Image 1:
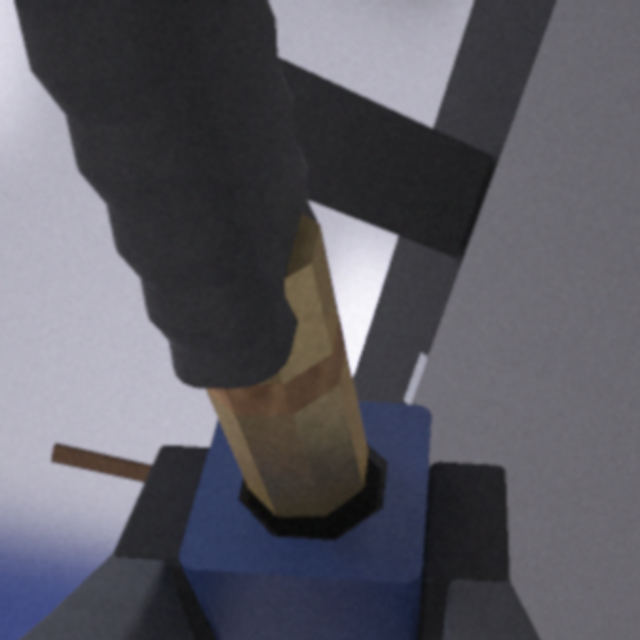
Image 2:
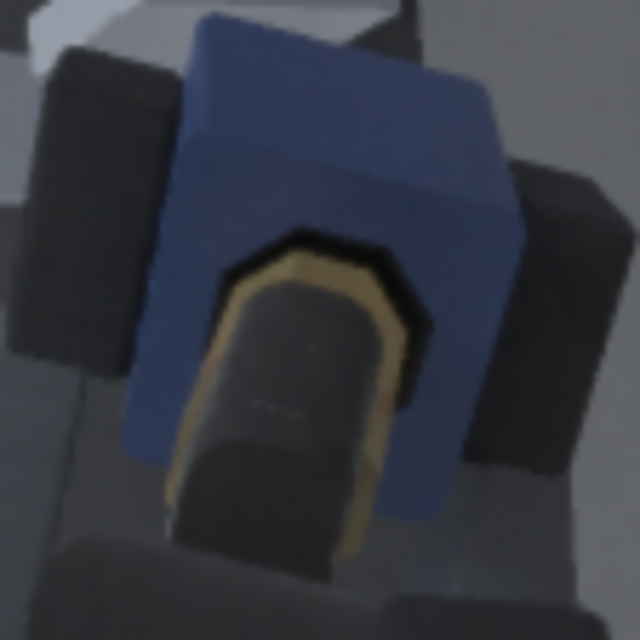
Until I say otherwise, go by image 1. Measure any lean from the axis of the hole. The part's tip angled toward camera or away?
toward
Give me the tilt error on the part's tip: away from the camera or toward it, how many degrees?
Toward the camera, 3°
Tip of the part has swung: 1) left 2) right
2
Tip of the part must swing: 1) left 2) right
1
